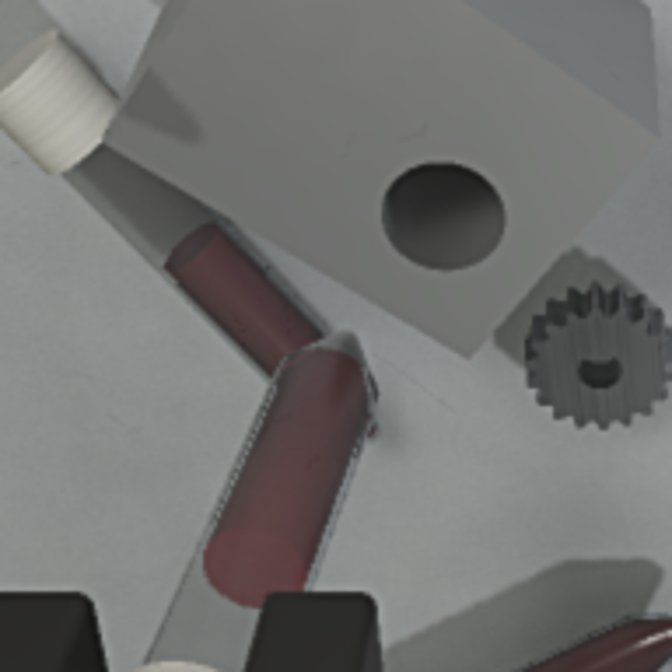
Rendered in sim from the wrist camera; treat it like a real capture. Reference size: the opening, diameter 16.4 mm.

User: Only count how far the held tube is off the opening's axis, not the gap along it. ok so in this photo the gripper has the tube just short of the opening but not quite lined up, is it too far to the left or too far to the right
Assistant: too far to the left
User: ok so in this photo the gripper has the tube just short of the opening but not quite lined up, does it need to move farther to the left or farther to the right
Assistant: farther to the right
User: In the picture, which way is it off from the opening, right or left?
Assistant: left
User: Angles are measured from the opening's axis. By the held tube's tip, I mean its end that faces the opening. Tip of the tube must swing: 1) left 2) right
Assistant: 1
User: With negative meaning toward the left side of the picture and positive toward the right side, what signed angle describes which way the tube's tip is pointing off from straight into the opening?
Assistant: +6°
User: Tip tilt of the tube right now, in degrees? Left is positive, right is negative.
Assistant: -6°
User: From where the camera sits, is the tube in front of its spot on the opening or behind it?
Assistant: behind
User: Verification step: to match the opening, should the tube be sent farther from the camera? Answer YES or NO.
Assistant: NO
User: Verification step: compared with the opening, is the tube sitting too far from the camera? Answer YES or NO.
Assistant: YES
